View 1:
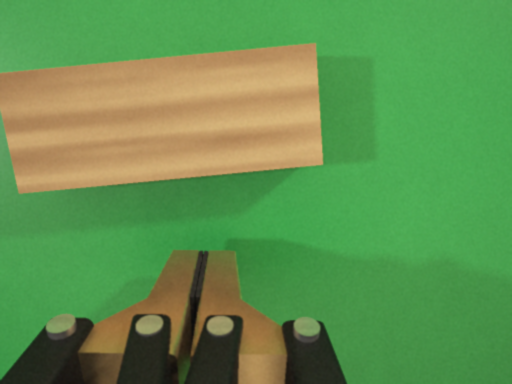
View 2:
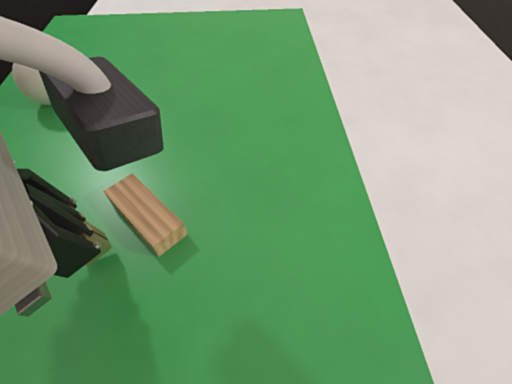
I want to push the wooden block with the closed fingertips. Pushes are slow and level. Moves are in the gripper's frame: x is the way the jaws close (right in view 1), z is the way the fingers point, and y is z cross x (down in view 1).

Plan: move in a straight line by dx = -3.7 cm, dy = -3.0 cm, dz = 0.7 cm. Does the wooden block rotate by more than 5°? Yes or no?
Yes

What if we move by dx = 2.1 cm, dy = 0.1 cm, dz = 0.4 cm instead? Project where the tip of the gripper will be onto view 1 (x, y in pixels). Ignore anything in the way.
(284, 279)

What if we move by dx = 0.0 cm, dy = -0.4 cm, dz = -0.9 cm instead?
(200, 292)

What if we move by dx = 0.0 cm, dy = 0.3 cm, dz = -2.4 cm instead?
(192, 370)
